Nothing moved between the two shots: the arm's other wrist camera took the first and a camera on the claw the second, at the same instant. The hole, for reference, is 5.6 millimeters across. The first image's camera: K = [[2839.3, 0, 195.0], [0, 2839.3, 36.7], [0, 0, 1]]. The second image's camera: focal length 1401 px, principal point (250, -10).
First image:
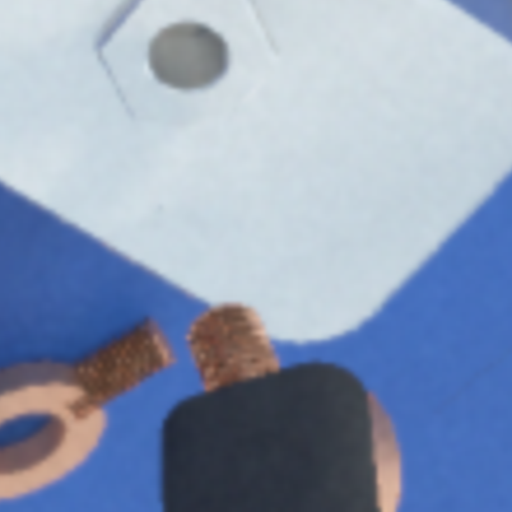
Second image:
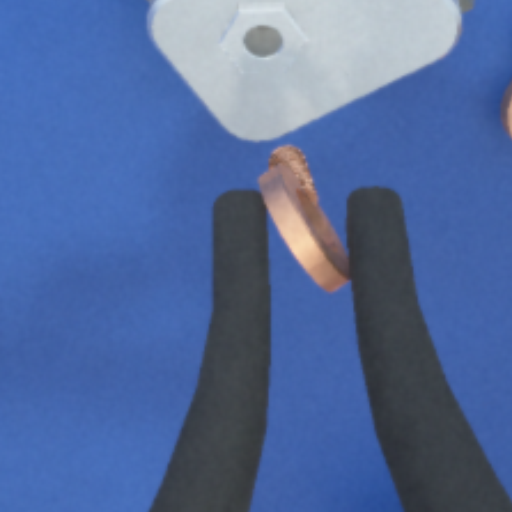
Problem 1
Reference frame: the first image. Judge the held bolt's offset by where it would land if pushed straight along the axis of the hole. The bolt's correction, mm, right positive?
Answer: -2 mm

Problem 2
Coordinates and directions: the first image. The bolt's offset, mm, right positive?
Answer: 2 mm

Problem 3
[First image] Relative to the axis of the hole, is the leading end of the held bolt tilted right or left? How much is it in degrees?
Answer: left, 12 deg

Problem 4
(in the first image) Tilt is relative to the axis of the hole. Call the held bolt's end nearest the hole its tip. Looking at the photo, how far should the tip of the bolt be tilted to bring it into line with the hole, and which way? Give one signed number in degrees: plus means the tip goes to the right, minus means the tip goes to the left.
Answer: 12°

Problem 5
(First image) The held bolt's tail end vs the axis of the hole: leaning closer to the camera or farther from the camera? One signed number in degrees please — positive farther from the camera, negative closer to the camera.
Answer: +5

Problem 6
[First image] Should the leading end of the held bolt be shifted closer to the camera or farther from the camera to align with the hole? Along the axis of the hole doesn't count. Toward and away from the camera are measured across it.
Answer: closer
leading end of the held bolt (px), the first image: (224, 330)
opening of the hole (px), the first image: (187, 58)
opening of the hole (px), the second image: (262, 42)
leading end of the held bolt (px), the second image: (286, 161)
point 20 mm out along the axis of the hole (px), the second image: (260, 127)
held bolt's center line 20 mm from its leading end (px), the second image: (312, 245)
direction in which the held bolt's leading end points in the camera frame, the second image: [-0.13, -0.38, 0.92]
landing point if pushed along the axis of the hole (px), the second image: (286, 39)
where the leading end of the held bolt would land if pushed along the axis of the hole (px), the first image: (211, 94)

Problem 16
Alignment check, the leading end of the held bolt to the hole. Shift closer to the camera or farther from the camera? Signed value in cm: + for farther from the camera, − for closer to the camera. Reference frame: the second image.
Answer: +0.1
